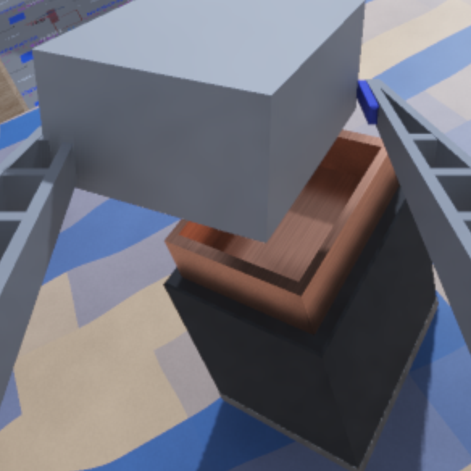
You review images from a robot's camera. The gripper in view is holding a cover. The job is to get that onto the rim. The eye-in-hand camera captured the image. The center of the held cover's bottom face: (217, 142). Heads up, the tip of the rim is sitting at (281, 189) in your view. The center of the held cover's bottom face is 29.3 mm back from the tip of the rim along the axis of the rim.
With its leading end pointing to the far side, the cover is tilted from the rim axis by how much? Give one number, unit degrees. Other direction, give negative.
-10
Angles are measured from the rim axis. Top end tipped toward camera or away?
away
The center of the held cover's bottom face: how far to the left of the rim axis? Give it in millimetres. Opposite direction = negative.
10
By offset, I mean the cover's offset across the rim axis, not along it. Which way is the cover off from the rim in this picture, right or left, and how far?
Left, 10 mm
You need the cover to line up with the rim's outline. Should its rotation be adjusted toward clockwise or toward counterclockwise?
It should be adjusted toward clockwise.
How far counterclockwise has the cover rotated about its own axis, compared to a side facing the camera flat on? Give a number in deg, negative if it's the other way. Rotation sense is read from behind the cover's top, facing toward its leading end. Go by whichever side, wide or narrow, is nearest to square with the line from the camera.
-26
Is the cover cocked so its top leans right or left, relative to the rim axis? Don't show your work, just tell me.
right
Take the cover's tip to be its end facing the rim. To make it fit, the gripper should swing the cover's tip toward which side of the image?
Right
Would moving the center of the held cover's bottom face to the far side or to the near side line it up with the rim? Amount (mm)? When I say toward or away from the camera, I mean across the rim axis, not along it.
far side, 11 mm
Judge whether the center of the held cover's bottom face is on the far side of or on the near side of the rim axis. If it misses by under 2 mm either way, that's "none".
near side
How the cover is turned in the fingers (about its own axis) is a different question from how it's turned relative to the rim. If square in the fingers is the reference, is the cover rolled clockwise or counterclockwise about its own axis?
clockwise
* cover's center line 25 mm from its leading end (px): (217, 25)
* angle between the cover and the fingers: 90°
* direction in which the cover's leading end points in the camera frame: [0.00, 0.92, 0.40]
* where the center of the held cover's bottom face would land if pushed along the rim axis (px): (251, 234)
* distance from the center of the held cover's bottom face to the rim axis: 15 mm
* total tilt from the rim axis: 20°
